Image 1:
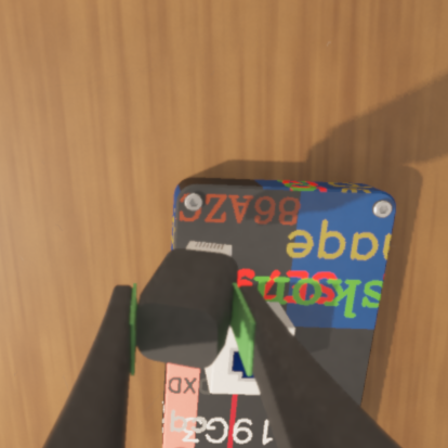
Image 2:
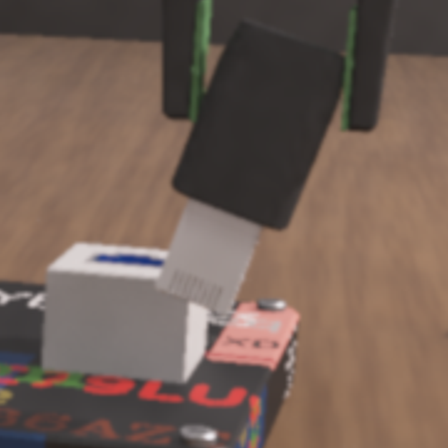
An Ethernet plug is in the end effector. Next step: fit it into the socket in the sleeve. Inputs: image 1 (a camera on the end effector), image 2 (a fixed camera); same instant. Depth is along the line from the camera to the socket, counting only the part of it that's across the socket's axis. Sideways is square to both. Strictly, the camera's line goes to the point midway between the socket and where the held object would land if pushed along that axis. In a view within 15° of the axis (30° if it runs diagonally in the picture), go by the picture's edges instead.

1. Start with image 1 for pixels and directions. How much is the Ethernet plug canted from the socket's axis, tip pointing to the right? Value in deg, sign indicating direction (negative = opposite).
17
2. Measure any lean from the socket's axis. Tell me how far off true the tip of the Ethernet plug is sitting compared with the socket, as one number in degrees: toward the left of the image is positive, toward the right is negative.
-17°
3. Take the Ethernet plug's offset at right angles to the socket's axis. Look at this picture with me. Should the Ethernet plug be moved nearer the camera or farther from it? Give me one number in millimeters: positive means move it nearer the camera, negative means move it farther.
-38.4 mm
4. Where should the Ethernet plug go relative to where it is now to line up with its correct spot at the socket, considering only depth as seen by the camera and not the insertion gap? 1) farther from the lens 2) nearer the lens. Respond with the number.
1
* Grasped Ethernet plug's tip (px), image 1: [210, 253]
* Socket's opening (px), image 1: [252, 361]
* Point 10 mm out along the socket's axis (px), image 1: [260, 383]
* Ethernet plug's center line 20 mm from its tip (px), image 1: [196, 285]
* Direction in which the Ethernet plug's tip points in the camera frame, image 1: [0.30, -0.27, 0.92]
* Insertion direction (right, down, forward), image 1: [0.00, -0.24, 0.97]
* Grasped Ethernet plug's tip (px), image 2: [192, 299]
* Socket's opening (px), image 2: [130, 260]
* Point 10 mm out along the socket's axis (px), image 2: [134, 202]
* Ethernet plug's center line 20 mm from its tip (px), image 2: [241, 175]
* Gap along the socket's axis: 1.9 mm
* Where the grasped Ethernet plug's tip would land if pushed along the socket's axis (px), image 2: [191, 311]
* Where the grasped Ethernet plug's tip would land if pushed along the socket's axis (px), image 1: [209, 251]
